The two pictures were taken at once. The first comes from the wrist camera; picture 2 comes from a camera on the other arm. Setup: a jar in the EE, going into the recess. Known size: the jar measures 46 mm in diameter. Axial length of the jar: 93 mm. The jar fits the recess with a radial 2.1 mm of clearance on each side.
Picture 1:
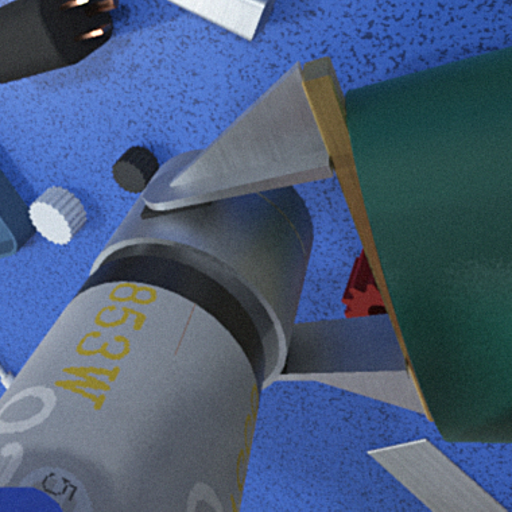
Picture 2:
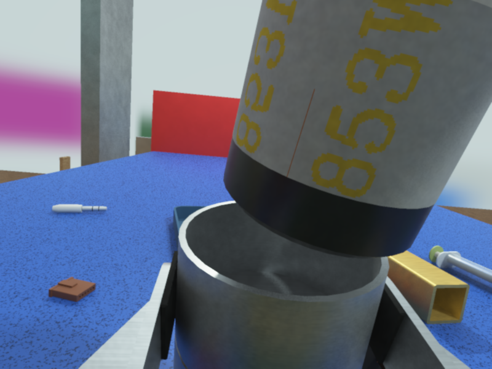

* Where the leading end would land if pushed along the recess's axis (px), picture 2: (305, 242)
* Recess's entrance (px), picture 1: (179, 321)
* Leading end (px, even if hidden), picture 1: (166, 336)
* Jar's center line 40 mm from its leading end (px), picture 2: (378, 25)
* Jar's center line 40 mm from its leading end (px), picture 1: (99, 490)

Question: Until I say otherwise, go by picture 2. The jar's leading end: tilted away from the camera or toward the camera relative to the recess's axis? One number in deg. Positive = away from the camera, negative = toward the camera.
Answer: 5

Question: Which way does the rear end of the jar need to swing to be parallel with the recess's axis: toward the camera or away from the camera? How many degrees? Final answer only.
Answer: Away, 5 degrees

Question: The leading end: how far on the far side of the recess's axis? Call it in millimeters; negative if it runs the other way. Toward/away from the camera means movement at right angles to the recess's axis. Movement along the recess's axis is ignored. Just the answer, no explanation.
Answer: -1

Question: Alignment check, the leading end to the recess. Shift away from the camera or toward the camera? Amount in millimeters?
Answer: Away, 1 mm
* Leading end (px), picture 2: (312, 202)
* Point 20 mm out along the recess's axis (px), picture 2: (291, 161)
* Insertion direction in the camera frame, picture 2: [-0.10, 0.95, 0.29]
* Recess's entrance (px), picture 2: (280, 234)
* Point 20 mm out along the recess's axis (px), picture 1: (150, 386)
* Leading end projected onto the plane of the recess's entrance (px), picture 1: (181, 303)

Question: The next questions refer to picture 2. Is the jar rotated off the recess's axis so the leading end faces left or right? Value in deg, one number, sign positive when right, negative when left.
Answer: -9

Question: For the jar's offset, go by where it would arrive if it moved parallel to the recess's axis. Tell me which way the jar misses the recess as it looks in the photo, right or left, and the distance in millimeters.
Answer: Right, 7 millimeters

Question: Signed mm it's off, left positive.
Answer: -7 mm

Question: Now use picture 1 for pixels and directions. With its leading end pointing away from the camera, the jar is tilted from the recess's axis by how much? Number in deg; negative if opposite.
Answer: 10

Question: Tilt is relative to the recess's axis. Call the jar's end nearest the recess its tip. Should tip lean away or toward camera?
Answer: toward
